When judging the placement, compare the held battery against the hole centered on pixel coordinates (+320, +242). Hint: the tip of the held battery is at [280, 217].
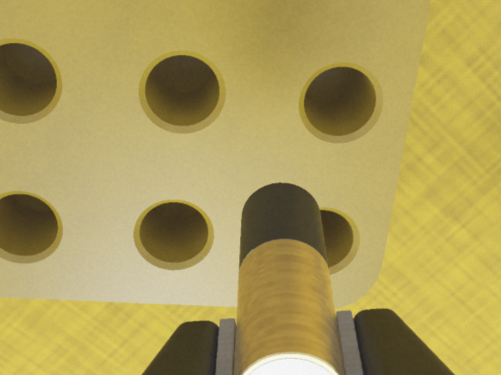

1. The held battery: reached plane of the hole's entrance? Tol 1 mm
No
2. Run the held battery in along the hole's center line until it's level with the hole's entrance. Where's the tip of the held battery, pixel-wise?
[266, 155]
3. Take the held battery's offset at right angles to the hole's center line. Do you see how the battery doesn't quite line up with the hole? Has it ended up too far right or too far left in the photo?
It's ended up too far left.
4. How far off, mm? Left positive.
6.4 mm
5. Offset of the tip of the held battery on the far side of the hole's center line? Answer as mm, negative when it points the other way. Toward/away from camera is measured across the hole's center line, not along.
-24.2
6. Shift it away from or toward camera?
Away
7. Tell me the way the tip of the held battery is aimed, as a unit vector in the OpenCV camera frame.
[0.01, -0.42, 0.91]
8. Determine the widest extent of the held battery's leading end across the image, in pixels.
79 px
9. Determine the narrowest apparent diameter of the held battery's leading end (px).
70 px
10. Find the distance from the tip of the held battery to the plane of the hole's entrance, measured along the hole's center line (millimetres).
29.5 mm
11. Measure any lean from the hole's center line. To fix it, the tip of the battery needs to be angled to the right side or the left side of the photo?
It needs to be angled to the left side.
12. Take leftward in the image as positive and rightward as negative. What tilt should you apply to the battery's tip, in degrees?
4.4°
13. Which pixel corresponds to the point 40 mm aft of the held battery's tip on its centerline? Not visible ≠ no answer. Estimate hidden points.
[287, 352]
